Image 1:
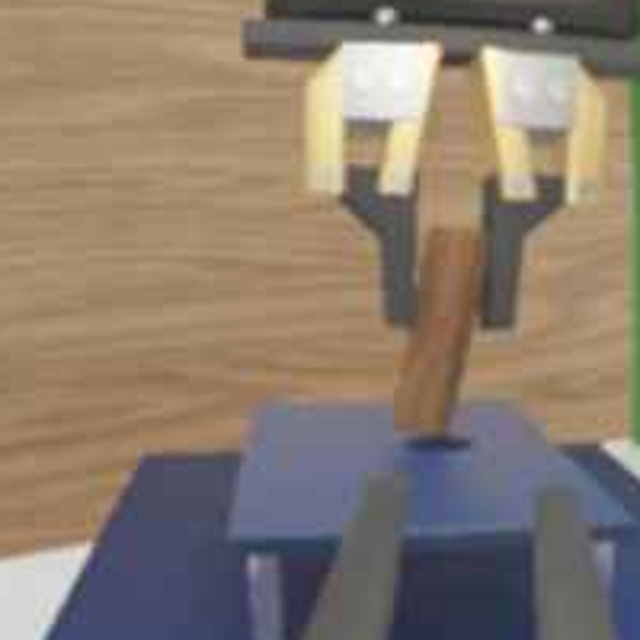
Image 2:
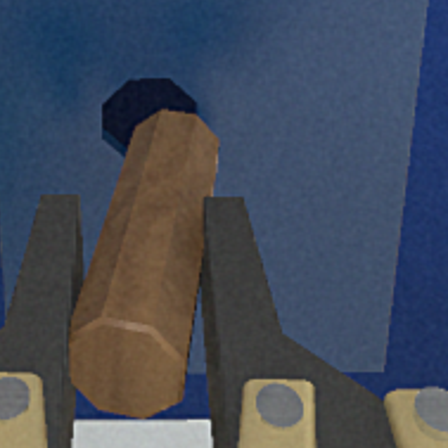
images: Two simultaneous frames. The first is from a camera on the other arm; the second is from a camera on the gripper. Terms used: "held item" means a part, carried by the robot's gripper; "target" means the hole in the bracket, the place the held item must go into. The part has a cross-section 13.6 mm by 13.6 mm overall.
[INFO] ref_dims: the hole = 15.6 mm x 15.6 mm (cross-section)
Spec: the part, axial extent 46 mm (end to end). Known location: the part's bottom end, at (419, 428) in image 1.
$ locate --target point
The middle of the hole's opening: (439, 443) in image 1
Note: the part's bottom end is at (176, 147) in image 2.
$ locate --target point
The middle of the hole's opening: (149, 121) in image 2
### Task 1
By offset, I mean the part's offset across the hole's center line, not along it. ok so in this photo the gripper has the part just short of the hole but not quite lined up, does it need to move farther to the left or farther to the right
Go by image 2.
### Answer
farther to the left
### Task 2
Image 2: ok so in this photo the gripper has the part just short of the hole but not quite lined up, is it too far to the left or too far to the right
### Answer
too far to the right
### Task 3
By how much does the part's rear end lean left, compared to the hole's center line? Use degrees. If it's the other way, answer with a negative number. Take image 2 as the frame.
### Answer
12
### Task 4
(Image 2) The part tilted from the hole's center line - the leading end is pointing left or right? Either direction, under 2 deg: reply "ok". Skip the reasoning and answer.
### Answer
right
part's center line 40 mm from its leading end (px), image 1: (456, 253)
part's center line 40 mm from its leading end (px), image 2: (132, 334)
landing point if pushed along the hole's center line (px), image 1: (419, 441)
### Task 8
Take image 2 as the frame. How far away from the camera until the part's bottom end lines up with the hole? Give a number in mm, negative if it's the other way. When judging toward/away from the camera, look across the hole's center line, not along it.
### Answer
-4
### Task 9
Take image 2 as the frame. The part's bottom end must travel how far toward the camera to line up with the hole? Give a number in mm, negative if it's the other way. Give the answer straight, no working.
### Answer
4
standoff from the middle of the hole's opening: 3 mm
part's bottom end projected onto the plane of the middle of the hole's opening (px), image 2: (174, 137)
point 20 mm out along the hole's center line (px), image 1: (439, 354)
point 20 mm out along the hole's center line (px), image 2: (156, 195)
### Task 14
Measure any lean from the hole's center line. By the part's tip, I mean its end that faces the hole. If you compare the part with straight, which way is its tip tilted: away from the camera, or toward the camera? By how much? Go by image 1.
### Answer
Toward the camera, 2 degrees
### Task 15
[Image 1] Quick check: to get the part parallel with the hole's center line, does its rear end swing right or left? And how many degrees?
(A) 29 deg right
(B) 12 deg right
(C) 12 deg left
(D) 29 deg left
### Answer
C
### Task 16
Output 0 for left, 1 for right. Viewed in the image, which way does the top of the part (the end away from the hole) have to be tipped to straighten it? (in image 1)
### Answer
0
